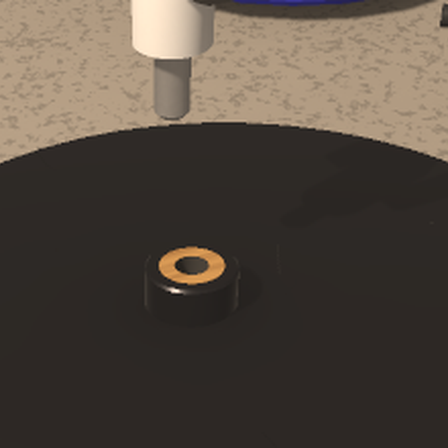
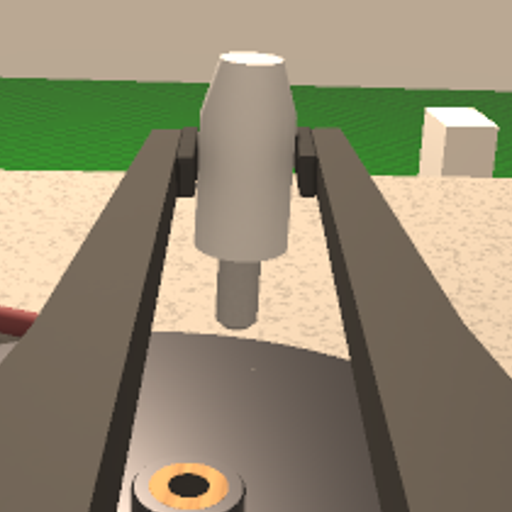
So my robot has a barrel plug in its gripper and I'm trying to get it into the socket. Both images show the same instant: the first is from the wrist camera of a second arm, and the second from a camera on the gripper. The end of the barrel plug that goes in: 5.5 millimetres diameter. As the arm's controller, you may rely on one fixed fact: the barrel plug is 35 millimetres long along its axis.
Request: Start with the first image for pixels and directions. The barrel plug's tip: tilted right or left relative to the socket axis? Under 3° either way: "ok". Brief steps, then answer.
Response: Tip at (172, 114)
10 mm back along its center line: (172, 48)
If it were straight, that would be at (172, 48)
The difference has a component of 0.2 px left
At about 6.83 px/mm, that's 0.2 / 6.83 = 0.0 mm
Its back end leans asin(0.0 / 10) = 0° that way
So: ok
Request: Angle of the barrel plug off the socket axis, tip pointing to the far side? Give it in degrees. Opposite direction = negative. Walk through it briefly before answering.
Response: Tip at (172, 114)
10 mm back along its center line: (172, 48)
If it were straight, that would be at (172, 48)
The difference has a component of 0.1 px to the far side
At about 2.93 px/mm, that's 0.1 / 2.93 = 0.0 mm
Its back end leans asin(0.0 / 10) = 0° that way
So: 0
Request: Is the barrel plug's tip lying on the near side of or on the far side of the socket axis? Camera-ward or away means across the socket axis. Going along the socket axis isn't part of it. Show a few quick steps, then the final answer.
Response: The first image: tip at (172, 114), socket at (191, 265)
The second image: tip at (235, 323), socket at (188, 485)
Let g be the gap along the axis, d the offset away from the first image's camera, and s the offset to the right in the first image
s ≈ -3.6 mm
In the first image it looks 22.1 mm out along the axis: 0.85 g + 0.53 d + 0.01 s = 22.1
In the second image it looks 20.2 mm out along the axis: 0.83 g - 0.31 d - 0.46 s = 20.2
Solving: g = 23.7 mm, d = 3.7 mm
So: Far side
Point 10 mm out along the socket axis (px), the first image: (193, 209)
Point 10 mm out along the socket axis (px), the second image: (191, 419)
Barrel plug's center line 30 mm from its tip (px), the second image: (249, 98)
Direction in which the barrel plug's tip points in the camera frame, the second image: [-0.06, 0.96, 0.27]
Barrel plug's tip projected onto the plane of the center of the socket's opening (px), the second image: (226, 483)
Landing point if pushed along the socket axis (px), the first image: (170, 252)
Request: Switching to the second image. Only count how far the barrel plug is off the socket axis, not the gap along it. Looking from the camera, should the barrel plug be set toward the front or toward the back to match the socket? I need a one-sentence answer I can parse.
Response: It should be set toward the front.
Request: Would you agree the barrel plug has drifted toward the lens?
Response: No
